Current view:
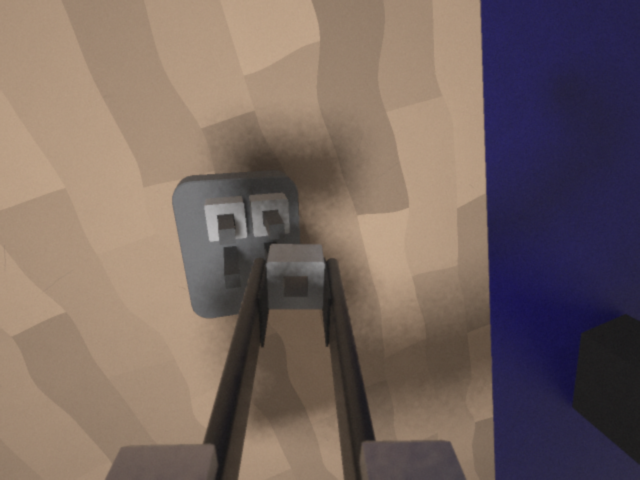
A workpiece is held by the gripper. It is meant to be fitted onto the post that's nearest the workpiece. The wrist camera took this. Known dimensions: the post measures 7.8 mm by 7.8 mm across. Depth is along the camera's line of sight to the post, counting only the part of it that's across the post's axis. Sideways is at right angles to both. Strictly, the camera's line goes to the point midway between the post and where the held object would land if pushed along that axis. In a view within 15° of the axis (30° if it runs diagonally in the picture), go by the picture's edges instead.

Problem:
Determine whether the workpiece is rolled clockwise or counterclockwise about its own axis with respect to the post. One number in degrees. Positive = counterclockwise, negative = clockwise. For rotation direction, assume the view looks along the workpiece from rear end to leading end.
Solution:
-2
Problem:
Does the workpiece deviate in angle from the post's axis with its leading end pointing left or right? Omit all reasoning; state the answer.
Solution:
Right
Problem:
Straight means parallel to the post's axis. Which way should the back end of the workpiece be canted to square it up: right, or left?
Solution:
It should be canted right.
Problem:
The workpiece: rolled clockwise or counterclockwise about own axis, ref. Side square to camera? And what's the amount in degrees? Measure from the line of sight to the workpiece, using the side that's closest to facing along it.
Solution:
Counterclockwise, 2°
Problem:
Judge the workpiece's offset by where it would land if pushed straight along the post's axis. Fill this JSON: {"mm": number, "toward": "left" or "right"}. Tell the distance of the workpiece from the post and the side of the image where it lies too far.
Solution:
{"mm": 1, "toward": "right"}
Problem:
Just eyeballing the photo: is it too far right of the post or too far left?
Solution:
It's too far right.
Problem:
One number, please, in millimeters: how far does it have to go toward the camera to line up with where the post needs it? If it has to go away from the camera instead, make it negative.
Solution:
+4 mm
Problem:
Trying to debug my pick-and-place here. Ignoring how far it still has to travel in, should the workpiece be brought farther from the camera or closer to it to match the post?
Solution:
Closer
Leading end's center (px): (296, 266)
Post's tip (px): (277, 231)
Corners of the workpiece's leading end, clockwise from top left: (270, 243), (322, 244), (320, 288), (271, 288)
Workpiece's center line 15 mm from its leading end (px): (295, 286)
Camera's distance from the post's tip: 16.9 cm
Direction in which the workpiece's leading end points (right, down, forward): [-0.03, -0.43, 0.90]
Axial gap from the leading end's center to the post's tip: 36 mm
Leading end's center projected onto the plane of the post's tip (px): (282, 236)
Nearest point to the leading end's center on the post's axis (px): (290, 260)
